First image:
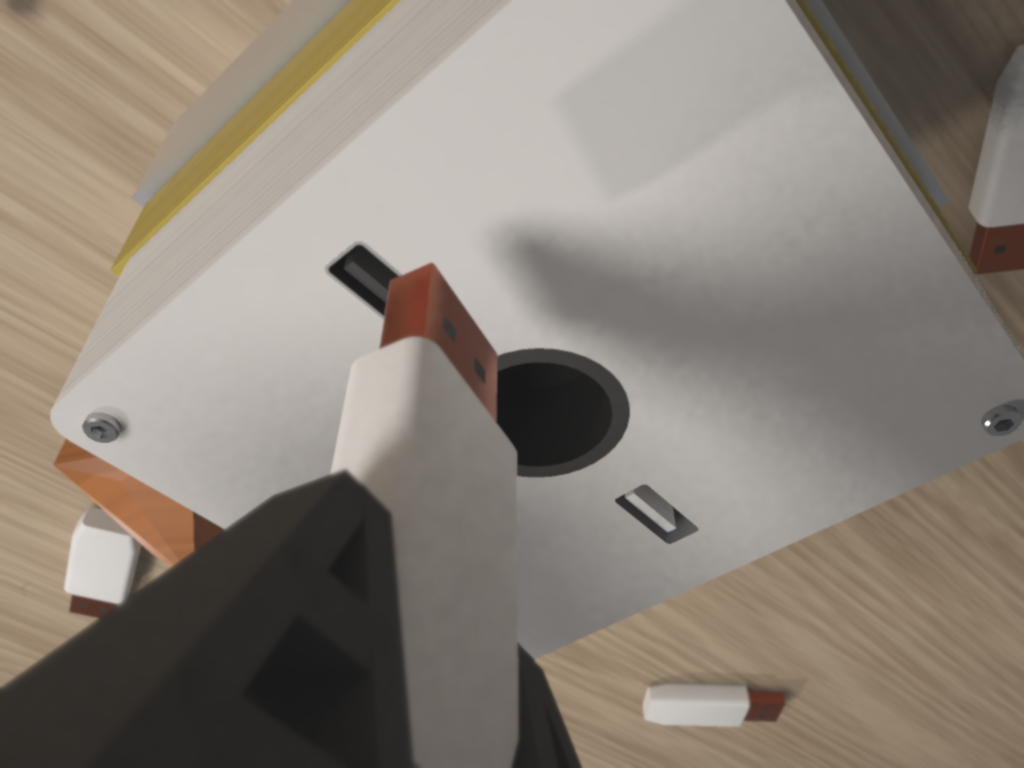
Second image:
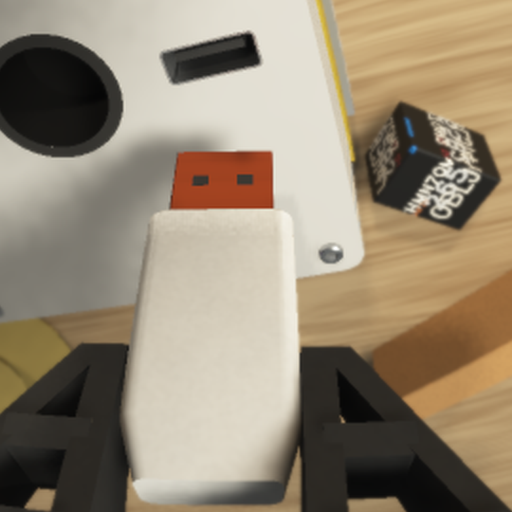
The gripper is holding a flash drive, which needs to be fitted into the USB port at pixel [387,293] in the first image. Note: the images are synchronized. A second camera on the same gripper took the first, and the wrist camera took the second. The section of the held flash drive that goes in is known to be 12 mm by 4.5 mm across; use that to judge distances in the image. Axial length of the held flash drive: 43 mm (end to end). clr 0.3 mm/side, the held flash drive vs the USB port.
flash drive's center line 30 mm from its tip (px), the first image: (421, 599)
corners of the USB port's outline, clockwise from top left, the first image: (325, 269), (359, 242), (447, 316), (413, 340)
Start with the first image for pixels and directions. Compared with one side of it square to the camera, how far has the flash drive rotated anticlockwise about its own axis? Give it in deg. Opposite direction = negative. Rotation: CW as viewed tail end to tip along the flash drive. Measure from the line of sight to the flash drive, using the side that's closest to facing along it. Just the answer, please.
34
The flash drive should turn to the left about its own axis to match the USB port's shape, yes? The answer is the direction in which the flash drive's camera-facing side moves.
yes
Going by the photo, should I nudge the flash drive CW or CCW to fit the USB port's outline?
Nudge it 14° CCW.
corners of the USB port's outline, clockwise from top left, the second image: (160, 53), (251, 31), (261, 64), (172, 84)
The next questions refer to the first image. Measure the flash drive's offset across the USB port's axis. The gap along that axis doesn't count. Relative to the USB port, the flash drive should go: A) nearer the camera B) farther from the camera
B
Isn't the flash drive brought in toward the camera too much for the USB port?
Yes
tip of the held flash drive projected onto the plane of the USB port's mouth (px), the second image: (229, 112)
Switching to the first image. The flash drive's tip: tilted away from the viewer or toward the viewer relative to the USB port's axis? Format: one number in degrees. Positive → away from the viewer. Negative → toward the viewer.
1
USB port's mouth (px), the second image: (210, 58)
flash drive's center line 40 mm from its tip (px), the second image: (210, 459)
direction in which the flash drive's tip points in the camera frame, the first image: [0.00, -0.68, 0.74]
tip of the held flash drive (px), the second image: (225, 163)
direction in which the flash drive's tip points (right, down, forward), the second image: [-0.02, -0.70, 0.71]
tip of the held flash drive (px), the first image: (445, 317)
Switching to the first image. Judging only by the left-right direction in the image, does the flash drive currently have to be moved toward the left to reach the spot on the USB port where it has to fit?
Yes
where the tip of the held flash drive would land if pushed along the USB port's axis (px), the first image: (451, 245)
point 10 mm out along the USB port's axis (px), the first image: (377, 357)
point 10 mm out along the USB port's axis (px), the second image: (204, 100)
